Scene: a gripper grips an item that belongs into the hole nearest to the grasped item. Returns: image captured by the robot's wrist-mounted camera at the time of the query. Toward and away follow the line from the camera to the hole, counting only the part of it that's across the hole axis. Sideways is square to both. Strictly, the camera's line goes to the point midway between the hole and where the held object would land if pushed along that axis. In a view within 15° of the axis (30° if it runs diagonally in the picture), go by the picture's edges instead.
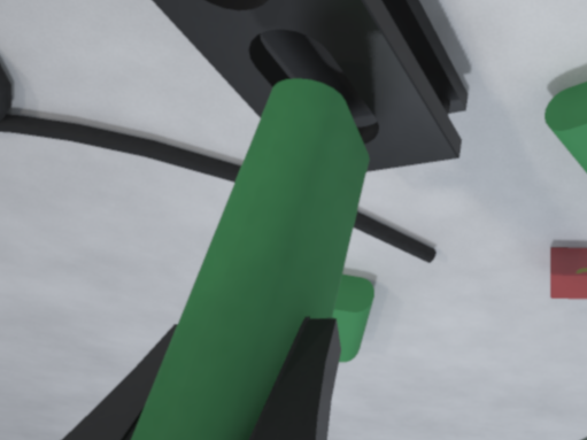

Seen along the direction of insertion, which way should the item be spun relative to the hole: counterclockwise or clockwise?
It should be spun counterclockwise.
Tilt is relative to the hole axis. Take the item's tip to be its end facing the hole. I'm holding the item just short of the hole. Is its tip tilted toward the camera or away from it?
Toward the camera.
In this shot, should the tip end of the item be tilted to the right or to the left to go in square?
It should be tilted to the right.
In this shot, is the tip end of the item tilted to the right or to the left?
It's tilted to the left.
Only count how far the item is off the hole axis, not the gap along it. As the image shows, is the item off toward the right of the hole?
Yes
